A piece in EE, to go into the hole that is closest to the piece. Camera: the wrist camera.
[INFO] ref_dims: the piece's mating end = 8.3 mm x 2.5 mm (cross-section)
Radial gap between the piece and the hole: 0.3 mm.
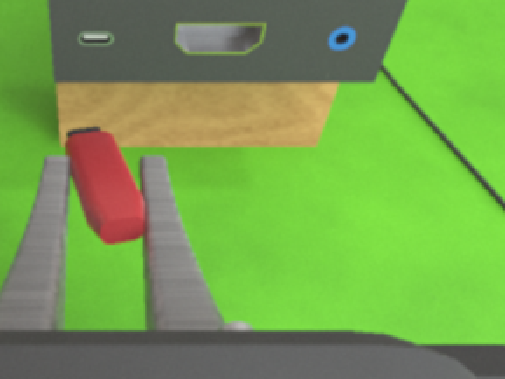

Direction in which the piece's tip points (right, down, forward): [-0.22, -0.56, 0.80]

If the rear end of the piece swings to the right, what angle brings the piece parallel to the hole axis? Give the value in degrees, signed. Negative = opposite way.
-12.1

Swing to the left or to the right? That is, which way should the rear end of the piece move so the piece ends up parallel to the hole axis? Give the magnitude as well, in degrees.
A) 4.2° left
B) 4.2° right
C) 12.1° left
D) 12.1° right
C

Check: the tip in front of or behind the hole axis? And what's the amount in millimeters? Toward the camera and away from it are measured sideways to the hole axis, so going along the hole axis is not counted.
In front, 0.9 mm

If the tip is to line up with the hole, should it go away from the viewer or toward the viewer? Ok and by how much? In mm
Away, 0.9 mm
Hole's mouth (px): [95, 38]
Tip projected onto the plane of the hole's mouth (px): [86, 35]

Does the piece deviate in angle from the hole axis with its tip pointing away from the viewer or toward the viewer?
Away

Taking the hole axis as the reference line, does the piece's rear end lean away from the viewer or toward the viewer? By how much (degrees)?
Toward, 12.9°

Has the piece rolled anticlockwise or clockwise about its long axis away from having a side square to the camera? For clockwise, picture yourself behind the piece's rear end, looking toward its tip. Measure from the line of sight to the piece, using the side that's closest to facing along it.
Clockwise
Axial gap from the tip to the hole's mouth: 40.9 mm
